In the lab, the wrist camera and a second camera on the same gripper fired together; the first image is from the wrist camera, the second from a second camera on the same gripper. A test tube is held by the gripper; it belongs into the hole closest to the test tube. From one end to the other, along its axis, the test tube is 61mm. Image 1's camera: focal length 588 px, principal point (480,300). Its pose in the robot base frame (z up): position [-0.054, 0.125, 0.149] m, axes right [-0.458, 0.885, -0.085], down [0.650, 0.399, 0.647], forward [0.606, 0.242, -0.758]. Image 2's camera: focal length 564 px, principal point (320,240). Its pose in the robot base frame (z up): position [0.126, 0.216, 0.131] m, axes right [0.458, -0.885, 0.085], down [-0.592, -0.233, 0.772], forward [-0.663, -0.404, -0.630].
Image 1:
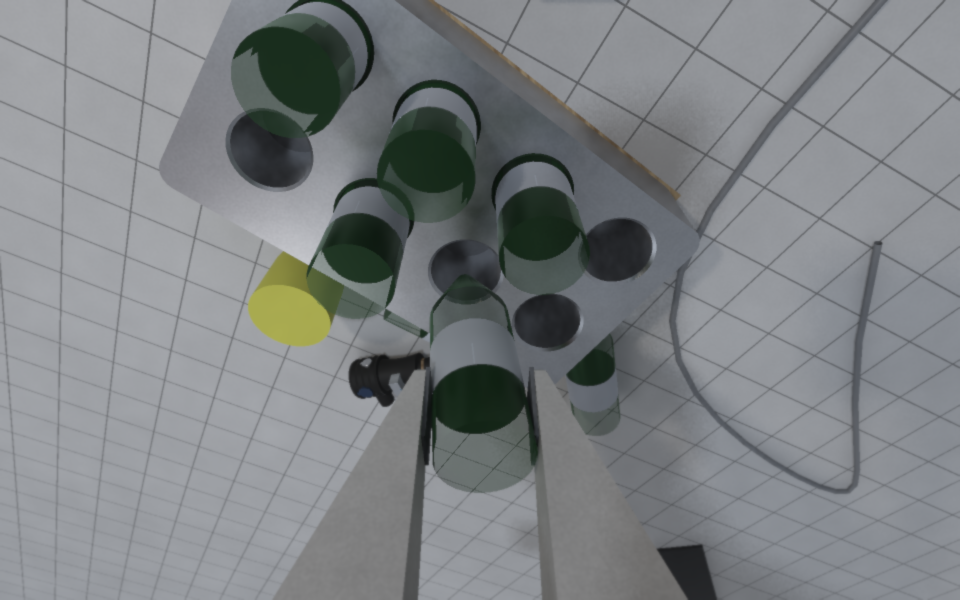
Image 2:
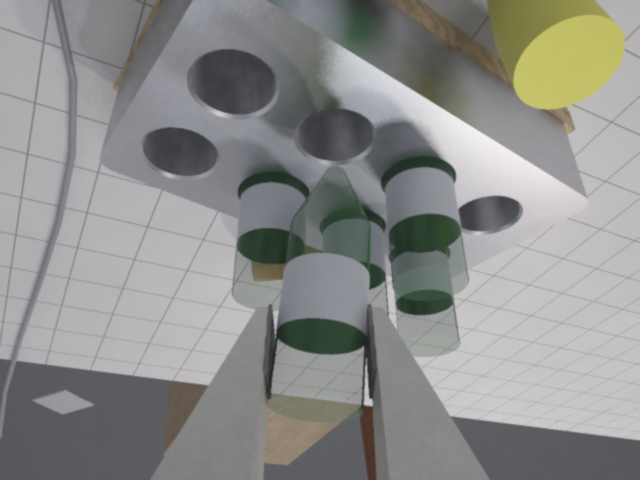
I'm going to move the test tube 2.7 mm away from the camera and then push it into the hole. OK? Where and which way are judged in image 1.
Not yet. Swing the test tube's tail end 4.8 degrees left, pivoting on its tip. Then make that move, and guide it straight in.
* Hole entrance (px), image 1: (465,273)
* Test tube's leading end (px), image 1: (464,281)
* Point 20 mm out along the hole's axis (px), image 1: (464,313)
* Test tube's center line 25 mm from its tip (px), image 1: (471,338)
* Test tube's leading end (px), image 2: (335,172)
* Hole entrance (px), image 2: (335,138)
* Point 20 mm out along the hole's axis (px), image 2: (336,199)
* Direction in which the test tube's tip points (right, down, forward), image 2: [0.08, -0.84, 0.54]
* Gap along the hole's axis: 9.1 mm
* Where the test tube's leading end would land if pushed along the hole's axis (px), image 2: (335,145)
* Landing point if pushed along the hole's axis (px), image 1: (465,264)
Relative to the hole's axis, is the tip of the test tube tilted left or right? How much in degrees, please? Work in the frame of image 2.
4.8 degrees right
